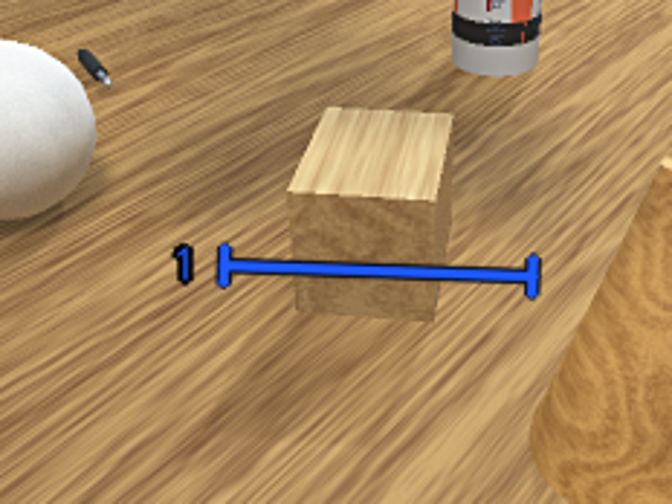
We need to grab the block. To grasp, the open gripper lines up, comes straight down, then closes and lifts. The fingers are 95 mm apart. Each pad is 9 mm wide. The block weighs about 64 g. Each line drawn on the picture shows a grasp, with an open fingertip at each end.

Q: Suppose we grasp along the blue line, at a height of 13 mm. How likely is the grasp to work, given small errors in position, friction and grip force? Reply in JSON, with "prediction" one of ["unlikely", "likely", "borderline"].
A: {"prediction": "likely"}
